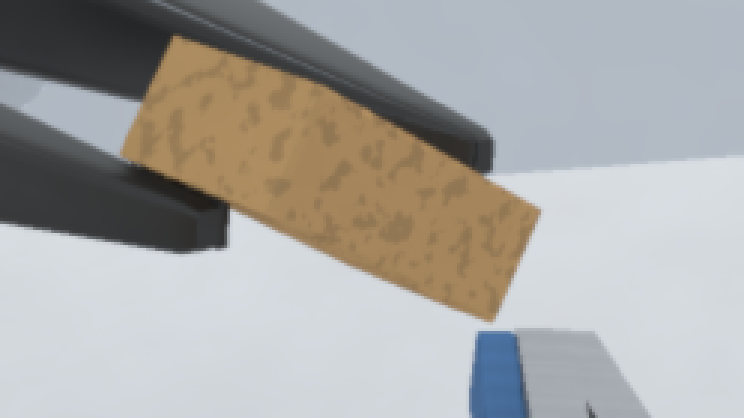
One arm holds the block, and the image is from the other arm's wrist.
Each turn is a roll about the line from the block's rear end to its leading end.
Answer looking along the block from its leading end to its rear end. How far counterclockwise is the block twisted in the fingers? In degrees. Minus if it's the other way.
-29.7
